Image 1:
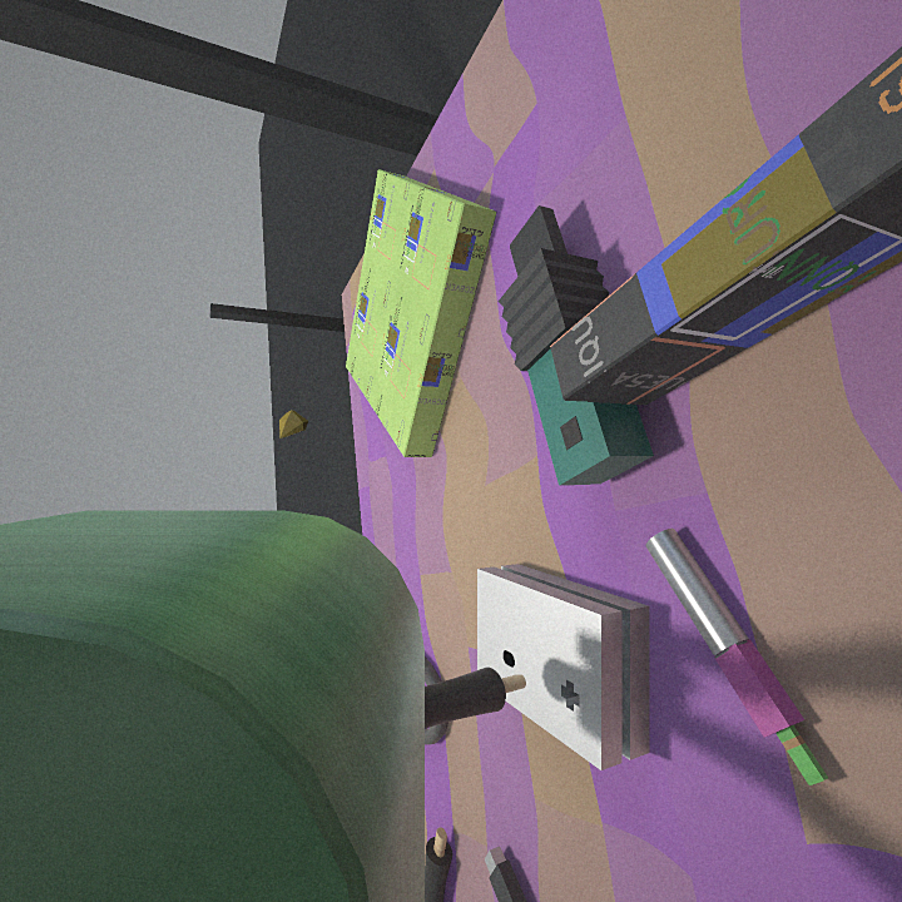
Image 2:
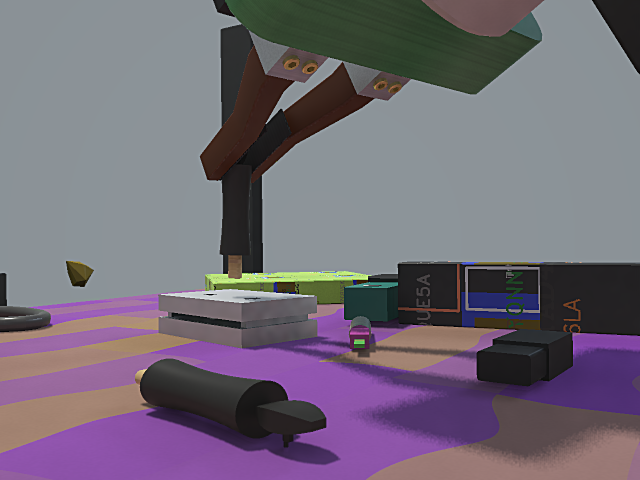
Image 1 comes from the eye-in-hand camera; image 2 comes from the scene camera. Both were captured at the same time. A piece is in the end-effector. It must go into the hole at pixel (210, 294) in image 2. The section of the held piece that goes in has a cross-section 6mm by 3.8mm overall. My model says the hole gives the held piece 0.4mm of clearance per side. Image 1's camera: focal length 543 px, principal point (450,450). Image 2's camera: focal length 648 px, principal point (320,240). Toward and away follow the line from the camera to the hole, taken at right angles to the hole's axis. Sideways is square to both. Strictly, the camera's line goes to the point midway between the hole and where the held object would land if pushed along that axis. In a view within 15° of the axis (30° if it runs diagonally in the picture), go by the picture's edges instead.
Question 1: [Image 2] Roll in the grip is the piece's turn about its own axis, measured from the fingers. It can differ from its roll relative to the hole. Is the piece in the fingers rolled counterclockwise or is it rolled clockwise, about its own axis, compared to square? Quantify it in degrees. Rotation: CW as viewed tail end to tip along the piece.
21° counterclockwise
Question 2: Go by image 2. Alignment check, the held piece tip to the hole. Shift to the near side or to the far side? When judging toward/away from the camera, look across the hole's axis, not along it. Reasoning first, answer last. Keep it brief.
Image 2: tip at (234,278), hole at (210,294)
Image 1: tip at (520,681), hole at (508,658)
Let g be the gap along the axis, d the offset away from image 2's camera, and s the offset to the right in image 2
s ≈ 10.5 mm
In image 2 it looks 6.6 mm out along the axis: 1.0 g + 0.08 d = 6.6
In image 1 it looks 6.5 mm across the axis (down is positive): -0.86 d - 0.5 s = 6.5
Solving: g = 7.7 mm, d = -13.7 mm
Final answer: far side
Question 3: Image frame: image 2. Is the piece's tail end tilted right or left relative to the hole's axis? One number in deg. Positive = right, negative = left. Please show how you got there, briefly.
Tip at (234,278)
30 mm back along its center line: (235,206)
If it were straight, that would be at (234,206)
The difference has a component of 1.7 px right
At about 2.41 px/mm, that's 1.7 / 2.41 = 0.7 mm
Its tail end leans asin(0.7 / 30) = 1° that way, so its tip points left
Final answer: 1
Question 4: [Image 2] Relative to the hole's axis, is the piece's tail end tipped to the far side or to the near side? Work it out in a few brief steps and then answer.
If it were straight, the piece would be seen about 87° from end-on
It's seen about 85° from end-on
Its tail end leans 87 - 85 = 2° to the near side, so its tip points to the far side
Final answer: near side
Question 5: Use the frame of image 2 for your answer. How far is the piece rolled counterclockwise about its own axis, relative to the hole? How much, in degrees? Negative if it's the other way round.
21
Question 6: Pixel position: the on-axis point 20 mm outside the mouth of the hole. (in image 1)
(453,670)
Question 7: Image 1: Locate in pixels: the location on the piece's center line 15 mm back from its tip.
(475,693)
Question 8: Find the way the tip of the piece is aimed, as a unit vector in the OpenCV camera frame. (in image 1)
[0.86, 0.00, 0.51]
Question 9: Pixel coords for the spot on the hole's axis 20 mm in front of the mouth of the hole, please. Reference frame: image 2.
(209,249)
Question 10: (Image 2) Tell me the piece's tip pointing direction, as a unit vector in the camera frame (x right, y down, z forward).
[-0.02, 1.00, 0.03]
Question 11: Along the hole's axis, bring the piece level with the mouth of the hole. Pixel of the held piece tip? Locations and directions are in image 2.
(235,296)
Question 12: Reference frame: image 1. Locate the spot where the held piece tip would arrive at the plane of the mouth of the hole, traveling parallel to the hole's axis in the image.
(541,676)
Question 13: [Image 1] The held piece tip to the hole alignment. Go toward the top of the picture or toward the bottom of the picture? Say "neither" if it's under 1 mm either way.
up
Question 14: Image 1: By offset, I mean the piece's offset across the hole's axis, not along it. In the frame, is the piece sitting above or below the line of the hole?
Below
